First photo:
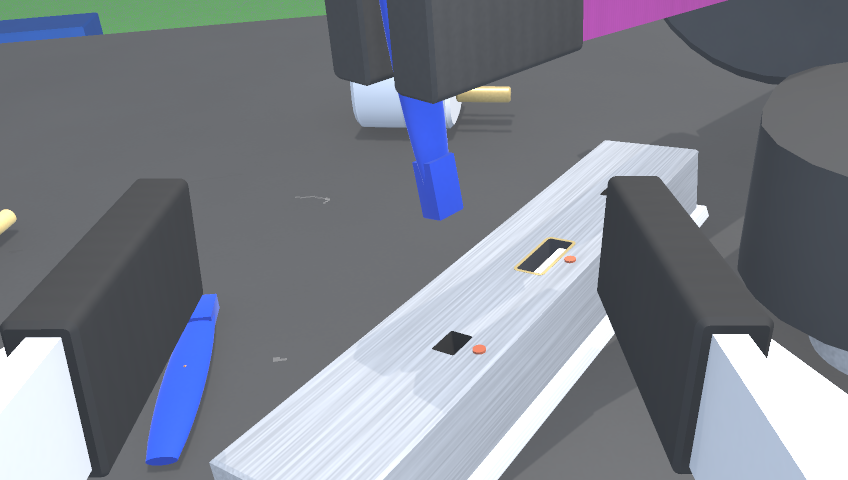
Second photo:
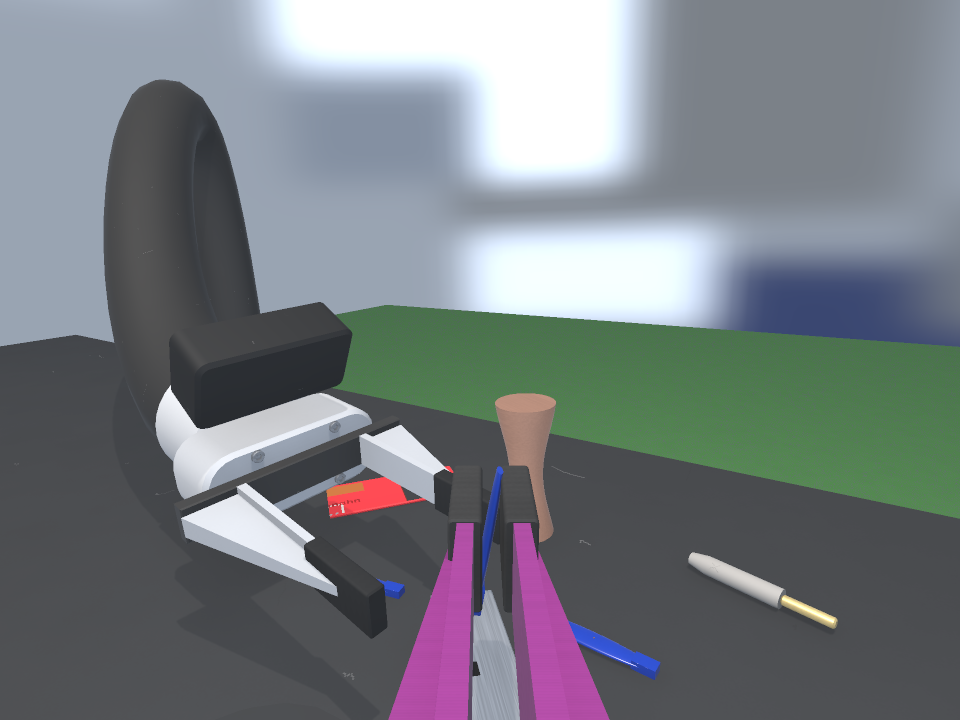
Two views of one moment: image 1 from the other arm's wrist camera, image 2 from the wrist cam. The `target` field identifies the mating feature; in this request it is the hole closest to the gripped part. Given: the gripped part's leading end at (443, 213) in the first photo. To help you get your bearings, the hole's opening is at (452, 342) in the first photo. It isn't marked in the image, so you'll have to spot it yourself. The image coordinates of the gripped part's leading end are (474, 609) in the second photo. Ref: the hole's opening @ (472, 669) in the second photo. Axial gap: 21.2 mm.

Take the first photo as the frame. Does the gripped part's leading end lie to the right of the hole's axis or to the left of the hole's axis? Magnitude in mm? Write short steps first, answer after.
Tip at (443, 213), hole at (452, 342)
Gap along the axis ≈ 21.2 mm
Pushed straight in, it lands at (459, 340)
Its miss has a component of 7.7 px to the right
Scale that way ≈ 6.62 px/mm
Offset = 7.7 / 6.62 = 1.2 mm
So: 1.2 mm right

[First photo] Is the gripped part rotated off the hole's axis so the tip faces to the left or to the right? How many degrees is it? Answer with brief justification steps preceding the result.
Tip at (443, 213)
10 mm back along its center line: (430, 144)
If it were straight, that would be at (435, 145)
The difference has a component of 4.4 px to the left
At about 7.46 px/mm, that's 4.4 / 7.46 = 0.6 mm
Its back end leans asin(0.6 / 10) = 3° that way, so its tip points to the right
So: 3° right

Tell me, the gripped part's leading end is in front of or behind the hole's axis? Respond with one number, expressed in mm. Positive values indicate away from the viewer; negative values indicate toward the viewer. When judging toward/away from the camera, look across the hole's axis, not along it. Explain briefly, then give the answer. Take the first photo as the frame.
The first photo: tip at (443, 213), hole at (452, 342)
The second photo: tip at (474, 609), hole at (472, 669)
Let g be the gap along the axis, d the offset away from the first photo's camera, and s the offset to the right in the first photo
s ≈ 1.2 mm
In the first photo it looks 17.9 mm out along the axis: 0.83 g + 0.56 d = 17.9
In the second photo it looks 14.8 mm out along the axis: 0.73 g - 0.42 d - 0.53 s = 14.8
Solving: g = 21.3 mm, d = 0.3 mm
So: 0.3
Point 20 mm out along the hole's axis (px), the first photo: (436, 223)
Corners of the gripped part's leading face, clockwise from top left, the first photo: (423, 218), (446, 206), (463, 208), (440, 221)
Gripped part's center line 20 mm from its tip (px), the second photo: (485, 548)
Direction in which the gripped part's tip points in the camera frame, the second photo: [-0.16, 0.96, 0.24]
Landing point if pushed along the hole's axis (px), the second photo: (470, 672)
